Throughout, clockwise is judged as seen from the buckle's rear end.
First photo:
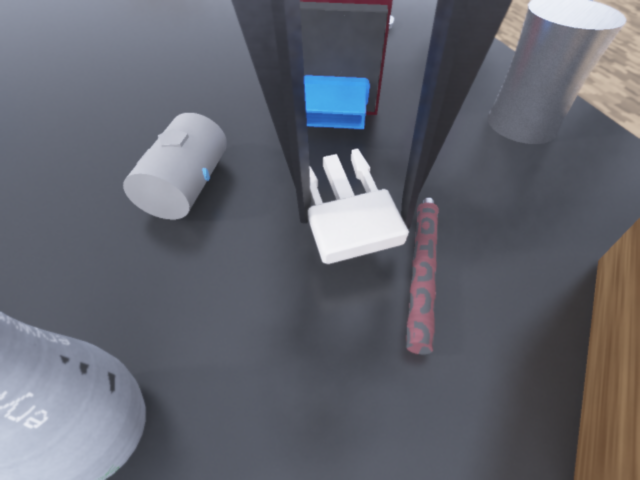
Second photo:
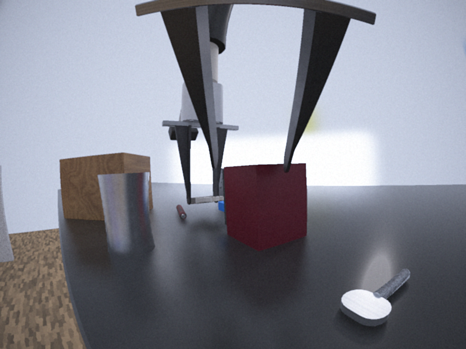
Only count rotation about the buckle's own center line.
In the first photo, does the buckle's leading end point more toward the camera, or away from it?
Away
